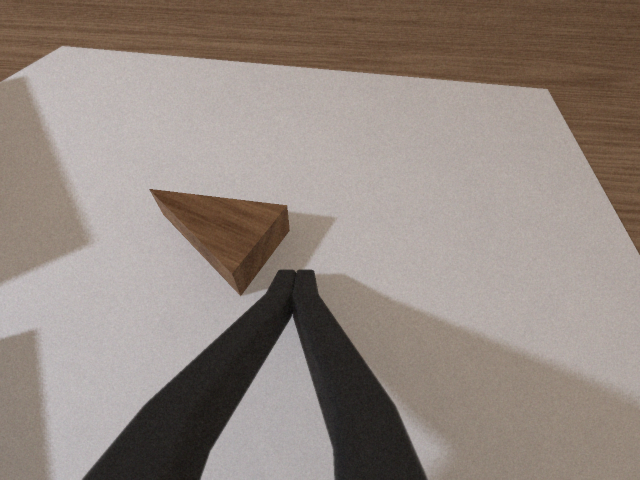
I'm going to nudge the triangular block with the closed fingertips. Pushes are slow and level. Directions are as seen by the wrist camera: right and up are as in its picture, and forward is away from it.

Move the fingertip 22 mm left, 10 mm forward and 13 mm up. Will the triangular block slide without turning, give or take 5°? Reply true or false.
true

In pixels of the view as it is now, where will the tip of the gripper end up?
(253, 252)

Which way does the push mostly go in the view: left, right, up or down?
left

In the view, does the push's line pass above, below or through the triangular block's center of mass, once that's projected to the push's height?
Through it
